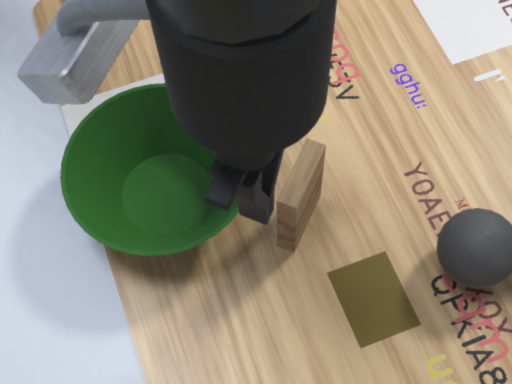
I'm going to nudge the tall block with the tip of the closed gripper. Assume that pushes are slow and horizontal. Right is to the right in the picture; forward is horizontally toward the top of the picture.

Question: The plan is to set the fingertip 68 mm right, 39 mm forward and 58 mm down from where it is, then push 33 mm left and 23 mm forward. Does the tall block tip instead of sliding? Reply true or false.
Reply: true

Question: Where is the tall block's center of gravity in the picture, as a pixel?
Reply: (300, 198)
